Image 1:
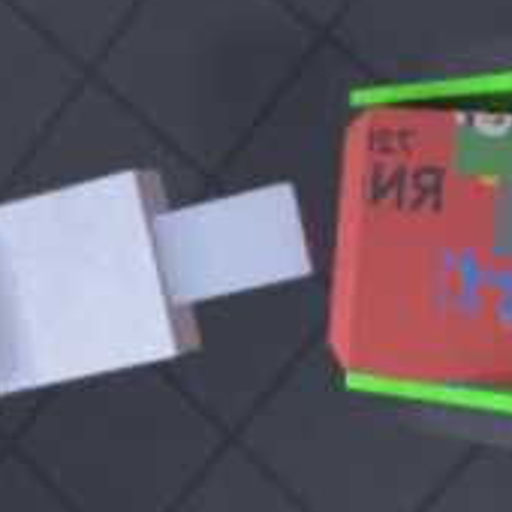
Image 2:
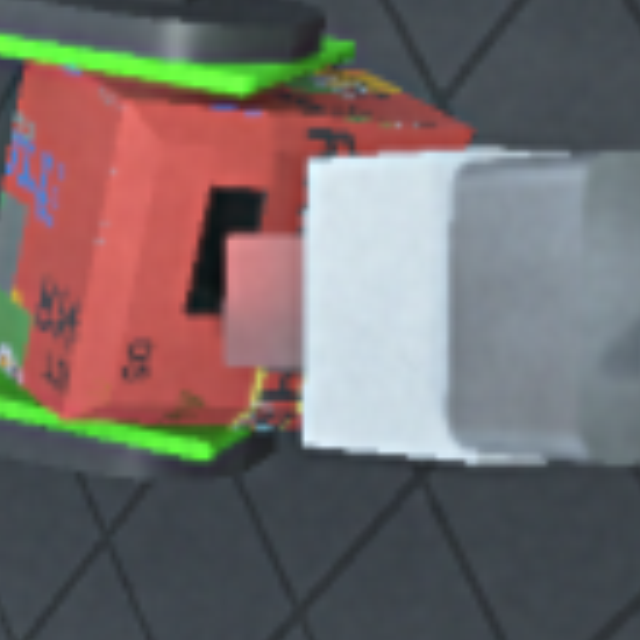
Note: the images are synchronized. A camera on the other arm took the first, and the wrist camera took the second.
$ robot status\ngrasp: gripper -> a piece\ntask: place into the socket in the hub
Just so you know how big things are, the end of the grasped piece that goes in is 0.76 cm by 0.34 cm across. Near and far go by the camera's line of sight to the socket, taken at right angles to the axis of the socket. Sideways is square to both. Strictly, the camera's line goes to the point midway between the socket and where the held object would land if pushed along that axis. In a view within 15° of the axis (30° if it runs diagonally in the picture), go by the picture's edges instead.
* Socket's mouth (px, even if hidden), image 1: x=349, y=254
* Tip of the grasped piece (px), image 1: x=306, y=226
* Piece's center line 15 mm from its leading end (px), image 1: x=137, y=268
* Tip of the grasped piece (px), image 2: x=249, y=301
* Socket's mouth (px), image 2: x=225, y=252
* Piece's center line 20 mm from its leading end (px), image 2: x=437, y=304
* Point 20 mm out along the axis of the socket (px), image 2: x=391, y=367
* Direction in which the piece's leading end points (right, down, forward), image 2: [-0.45, -0.01, 0.89]
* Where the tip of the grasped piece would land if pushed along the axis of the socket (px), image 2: x=220, y=281
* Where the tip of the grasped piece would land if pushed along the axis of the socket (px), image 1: x=352, y=231
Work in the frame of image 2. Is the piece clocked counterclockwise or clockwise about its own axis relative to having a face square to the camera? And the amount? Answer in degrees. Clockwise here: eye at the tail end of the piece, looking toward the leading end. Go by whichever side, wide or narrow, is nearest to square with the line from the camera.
0°
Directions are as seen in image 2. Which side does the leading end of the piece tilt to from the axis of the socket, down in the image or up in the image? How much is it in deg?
17° down
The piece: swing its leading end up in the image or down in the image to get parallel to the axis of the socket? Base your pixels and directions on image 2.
Up
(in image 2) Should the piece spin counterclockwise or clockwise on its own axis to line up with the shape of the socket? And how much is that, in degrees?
2° clockwise
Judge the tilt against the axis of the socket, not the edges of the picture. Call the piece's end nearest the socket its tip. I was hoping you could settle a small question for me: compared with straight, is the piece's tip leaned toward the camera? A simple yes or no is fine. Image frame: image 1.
Yes
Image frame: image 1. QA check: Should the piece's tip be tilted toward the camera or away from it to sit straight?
The tip should be tilted 2° away from the camera.
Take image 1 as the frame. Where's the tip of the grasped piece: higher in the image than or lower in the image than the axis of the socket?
Higher
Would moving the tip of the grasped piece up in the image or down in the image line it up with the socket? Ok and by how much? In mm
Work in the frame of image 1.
1.9 mm down
